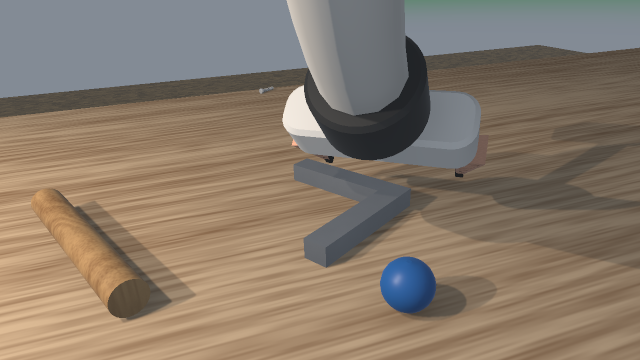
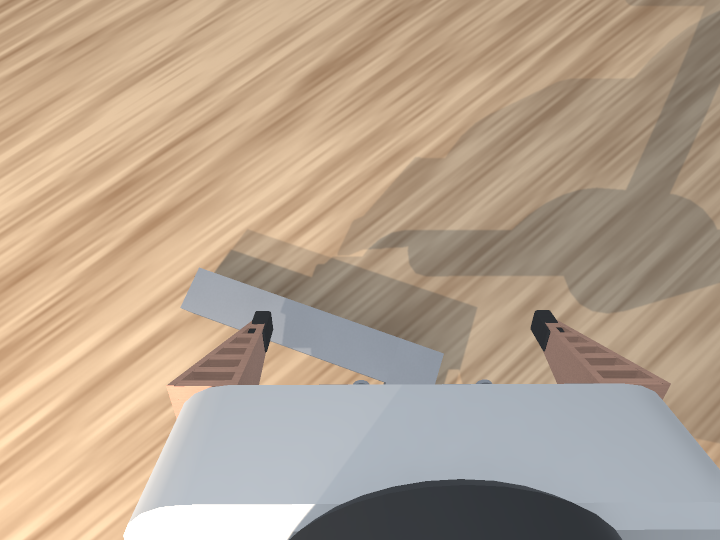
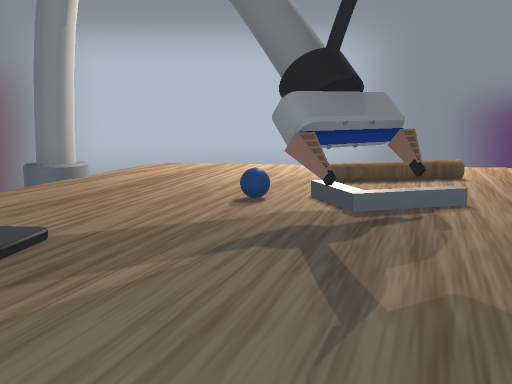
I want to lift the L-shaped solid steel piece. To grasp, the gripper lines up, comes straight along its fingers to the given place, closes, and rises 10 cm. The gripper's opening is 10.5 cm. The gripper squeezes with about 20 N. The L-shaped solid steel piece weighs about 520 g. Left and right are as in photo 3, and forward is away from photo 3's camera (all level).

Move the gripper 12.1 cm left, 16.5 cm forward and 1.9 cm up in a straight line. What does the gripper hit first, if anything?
Nothing
